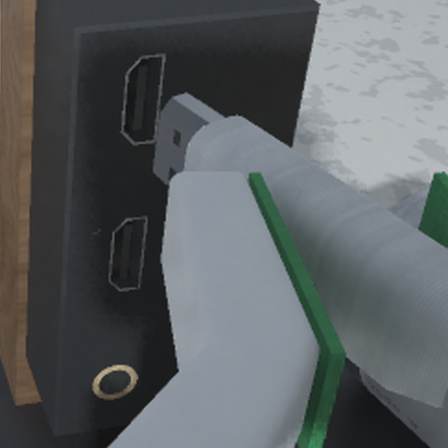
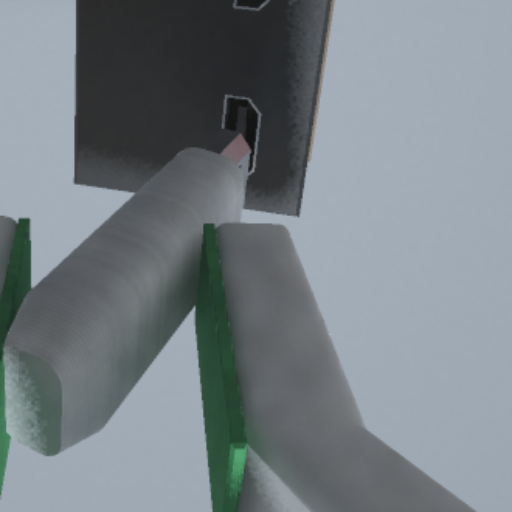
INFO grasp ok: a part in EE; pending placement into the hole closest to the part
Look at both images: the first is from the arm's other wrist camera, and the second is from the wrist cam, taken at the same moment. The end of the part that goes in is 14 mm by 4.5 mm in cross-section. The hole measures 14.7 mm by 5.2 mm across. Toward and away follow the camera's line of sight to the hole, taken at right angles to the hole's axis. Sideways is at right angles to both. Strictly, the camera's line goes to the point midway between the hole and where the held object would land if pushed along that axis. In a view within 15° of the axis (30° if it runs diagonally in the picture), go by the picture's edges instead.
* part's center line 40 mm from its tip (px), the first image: [398, 306]

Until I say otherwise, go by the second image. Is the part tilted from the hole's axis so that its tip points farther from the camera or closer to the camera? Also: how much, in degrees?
0°
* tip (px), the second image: [233, 173]
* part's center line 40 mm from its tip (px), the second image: [85, 339]
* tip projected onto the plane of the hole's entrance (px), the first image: [141, 102]
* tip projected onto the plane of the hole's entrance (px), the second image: [239, 139]
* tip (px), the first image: [167, 138]

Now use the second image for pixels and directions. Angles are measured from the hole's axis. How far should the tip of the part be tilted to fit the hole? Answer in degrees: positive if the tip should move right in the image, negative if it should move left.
-18°

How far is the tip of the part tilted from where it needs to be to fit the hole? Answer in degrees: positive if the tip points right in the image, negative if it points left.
+18°
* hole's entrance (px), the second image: [239, 140]
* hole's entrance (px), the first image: [142, 101]
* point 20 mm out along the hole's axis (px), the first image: [193, 171]

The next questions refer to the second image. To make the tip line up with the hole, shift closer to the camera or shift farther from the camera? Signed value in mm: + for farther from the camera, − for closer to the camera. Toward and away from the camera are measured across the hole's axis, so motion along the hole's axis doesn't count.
0.3

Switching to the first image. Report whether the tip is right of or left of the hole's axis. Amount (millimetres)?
left, 0.2 mm
